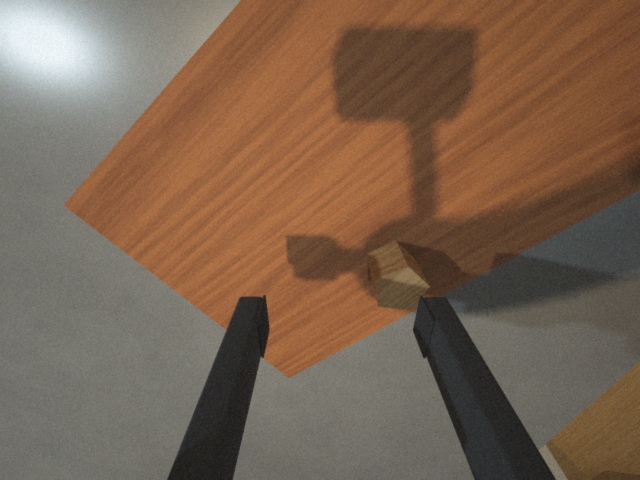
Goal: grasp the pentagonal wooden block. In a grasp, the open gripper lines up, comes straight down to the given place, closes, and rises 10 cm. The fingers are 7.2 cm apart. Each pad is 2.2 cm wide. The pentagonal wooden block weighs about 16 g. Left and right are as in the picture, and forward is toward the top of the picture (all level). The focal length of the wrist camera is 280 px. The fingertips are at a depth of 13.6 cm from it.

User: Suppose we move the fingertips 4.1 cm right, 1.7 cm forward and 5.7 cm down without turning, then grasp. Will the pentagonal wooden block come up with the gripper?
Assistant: No.
